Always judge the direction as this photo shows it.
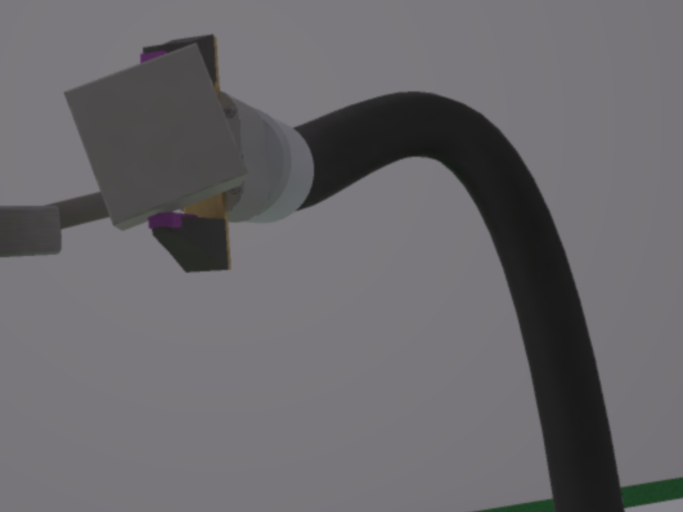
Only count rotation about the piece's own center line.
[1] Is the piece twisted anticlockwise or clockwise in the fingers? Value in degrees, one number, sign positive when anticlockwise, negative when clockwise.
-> 18
